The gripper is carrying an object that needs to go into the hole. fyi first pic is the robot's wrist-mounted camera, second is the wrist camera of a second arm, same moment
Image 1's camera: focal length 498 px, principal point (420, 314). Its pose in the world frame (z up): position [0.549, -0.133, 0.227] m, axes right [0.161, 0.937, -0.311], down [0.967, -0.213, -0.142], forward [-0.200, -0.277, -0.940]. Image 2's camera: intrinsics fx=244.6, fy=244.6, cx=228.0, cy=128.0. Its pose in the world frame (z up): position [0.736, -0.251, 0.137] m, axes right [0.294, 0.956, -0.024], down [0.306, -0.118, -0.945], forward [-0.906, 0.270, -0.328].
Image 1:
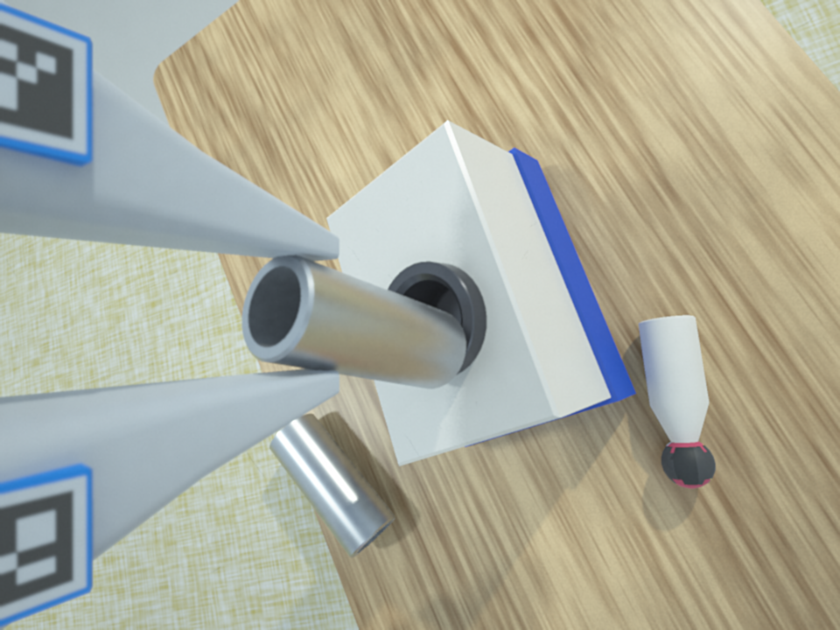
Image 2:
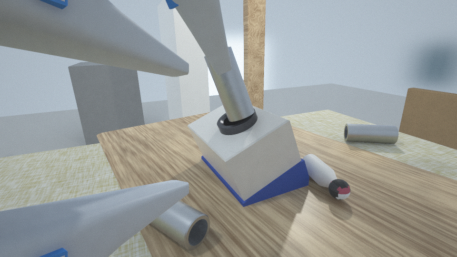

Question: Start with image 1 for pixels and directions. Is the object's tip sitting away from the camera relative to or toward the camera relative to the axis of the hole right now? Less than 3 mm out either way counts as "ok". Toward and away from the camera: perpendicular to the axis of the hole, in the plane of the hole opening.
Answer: Toward
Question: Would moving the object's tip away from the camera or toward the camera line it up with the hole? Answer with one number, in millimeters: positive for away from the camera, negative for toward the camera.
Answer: 5.4
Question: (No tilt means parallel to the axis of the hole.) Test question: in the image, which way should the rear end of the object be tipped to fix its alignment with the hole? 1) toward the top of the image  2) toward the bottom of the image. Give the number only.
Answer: 2
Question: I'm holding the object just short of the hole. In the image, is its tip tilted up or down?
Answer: Down
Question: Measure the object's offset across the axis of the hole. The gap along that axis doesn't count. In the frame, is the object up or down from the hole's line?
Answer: It's down from the line in the frame.
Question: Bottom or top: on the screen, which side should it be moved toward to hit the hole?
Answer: top
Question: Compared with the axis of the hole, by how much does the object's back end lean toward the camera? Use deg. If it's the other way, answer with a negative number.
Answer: 1
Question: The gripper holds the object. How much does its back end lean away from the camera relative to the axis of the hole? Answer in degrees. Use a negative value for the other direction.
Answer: -1
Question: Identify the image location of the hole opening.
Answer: (423, 320)
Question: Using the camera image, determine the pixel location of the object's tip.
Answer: (432, 349)
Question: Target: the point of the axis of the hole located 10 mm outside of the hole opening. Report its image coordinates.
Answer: (403, 321)
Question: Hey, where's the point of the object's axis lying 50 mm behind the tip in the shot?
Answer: (314, 317)
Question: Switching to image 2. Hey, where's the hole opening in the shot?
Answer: (235, 116)
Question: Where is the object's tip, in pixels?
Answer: (241, 115)
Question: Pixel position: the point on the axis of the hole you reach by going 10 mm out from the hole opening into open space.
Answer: (232, 107)
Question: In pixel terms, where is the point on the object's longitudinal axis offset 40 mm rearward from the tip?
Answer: (226, 75)
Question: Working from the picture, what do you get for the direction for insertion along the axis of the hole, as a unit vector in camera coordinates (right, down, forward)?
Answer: [0.36, 0.82, 0.45]
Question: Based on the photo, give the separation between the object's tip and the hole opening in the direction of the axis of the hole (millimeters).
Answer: 2.8 mm
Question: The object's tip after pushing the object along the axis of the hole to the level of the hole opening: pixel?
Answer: (242, 118)
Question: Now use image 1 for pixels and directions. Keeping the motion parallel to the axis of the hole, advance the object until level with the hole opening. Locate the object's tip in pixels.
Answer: (437, 348)
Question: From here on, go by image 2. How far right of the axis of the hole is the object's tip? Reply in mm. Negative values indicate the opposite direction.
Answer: 5.6
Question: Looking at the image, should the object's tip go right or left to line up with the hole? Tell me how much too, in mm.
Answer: Left, 5.6 mm
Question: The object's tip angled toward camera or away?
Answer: toward
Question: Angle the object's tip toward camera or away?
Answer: away
